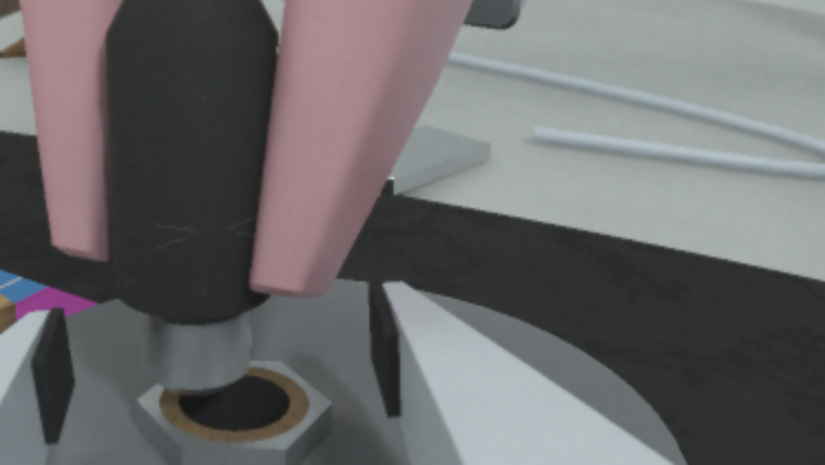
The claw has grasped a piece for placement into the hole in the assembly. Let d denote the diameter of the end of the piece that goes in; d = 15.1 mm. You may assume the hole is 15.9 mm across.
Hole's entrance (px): (234, 401)
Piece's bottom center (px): (196, 377)
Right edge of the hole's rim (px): (290, 401)
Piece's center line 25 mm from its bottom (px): (193, 208)
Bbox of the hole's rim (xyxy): [178, 374, 289, 431]
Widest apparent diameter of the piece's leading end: 75 px
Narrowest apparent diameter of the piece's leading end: 36 px
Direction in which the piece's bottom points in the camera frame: [-0.01, 0.89, 0.46]
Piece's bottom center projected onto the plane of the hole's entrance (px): (196, 400)

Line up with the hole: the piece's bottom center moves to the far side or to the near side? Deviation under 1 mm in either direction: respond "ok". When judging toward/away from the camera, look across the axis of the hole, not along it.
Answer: ok

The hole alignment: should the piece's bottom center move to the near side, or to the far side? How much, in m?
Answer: 0.0003 m to the near side

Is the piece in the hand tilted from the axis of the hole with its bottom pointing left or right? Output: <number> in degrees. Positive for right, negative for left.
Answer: 0.8
